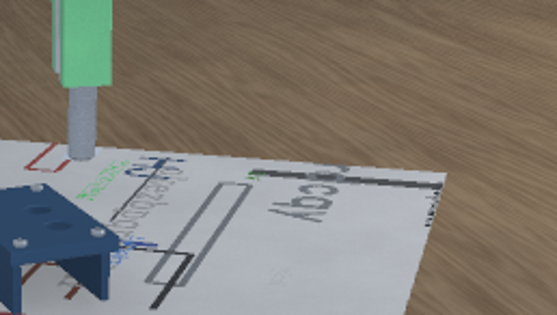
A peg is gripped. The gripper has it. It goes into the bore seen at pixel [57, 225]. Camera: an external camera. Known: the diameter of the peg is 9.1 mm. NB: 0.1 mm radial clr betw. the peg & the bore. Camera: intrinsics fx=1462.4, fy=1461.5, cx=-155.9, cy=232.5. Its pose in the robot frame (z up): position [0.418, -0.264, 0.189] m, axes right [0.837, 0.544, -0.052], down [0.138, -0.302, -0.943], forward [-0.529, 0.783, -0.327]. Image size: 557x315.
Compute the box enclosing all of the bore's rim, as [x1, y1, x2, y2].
[44, 220, 71, 229]
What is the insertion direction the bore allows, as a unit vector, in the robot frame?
[0.00, 0.00, -1.00]
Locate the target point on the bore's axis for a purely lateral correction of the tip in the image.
(57, 156)
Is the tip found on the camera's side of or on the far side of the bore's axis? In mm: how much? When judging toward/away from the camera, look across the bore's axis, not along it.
Can't tell exactly from this view: probably between 5 mm to the camera's side and 5 mm to the far side. A closer look or another angle would help.
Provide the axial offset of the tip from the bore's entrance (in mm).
25
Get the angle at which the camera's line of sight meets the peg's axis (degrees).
75
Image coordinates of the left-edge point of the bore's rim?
(44, 225)
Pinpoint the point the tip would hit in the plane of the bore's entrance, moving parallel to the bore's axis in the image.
(81, 228)
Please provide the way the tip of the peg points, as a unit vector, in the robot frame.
[-0.01, -0.04, -1.00]
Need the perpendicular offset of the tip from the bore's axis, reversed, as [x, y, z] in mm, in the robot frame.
[-8.3, -0.6, 0.0]
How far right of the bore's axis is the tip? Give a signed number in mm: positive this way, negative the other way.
8
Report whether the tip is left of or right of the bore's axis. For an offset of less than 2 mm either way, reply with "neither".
Right
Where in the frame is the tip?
(81, 158)
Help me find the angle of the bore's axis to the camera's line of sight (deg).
71
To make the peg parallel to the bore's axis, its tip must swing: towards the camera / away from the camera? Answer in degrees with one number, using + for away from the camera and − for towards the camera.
2
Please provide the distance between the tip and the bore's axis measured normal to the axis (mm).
8
